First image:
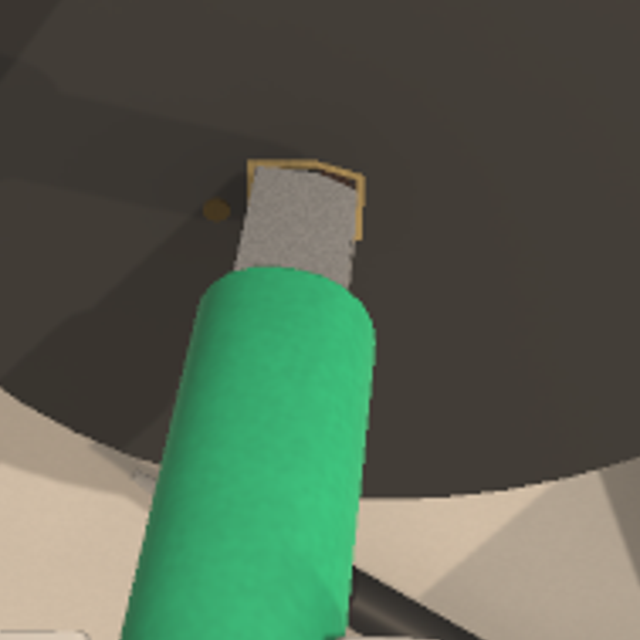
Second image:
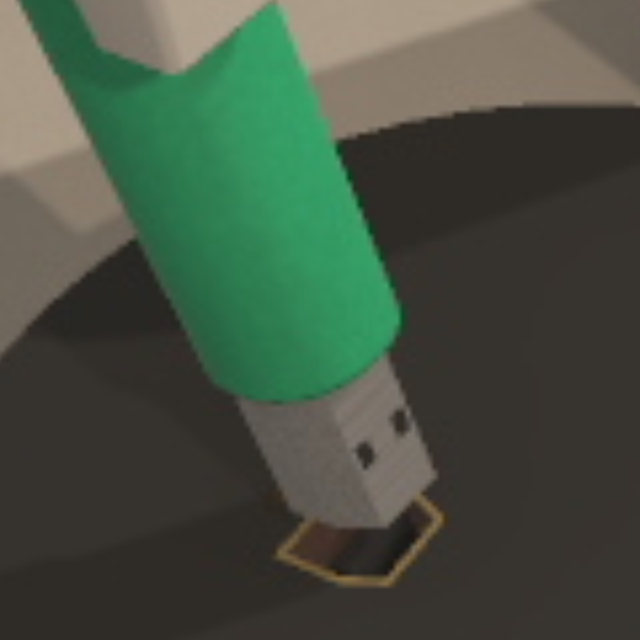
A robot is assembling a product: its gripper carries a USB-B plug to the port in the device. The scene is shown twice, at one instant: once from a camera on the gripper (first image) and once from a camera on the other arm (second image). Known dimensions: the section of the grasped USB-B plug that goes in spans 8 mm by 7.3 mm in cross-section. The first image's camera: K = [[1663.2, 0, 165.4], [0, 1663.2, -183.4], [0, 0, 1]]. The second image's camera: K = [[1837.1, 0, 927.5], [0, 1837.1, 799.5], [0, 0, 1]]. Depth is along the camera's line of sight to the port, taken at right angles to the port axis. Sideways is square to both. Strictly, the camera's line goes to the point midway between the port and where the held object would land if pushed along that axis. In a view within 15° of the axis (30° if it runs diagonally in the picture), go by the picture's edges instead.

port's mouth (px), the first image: (304, 207)
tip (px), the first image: (305, 212)
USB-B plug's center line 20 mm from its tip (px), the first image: (269, 423)
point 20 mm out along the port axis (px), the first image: (318, 433)
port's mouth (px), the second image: (366, 530)
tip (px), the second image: (371, 491)
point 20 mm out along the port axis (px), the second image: (273, 314)
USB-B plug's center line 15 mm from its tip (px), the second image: (288, 307)
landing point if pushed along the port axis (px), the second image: (380, 513)
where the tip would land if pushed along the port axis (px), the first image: (304, 190)
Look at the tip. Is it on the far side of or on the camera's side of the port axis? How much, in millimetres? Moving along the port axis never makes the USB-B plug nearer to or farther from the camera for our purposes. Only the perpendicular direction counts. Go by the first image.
1.7 mm to the camera's side
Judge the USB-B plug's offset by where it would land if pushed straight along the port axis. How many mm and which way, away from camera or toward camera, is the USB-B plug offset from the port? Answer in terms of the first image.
1.7 mm toward the camera.
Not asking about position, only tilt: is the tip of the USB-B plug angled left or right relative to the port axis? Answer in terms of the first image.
right
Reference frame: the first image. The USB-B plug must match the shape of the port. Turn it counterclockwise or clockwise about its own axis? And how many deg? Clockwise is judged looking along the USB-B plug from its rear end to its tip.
1 deg counterclockwise
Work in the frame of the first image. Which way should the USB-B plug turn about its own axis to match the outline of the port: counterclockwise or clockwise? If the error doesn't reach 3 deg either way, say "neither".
neither
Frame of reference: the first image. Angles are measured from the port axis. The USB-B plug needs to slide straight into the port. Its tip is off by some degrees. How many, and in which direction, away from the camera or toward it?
5 degrees, away from the camera.
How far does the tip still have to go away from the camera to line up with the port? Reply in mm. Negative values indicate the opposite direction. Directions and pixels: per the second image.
-1.1
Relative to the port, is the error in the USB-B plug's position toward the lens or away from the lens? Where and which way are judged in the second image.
Away from the lens
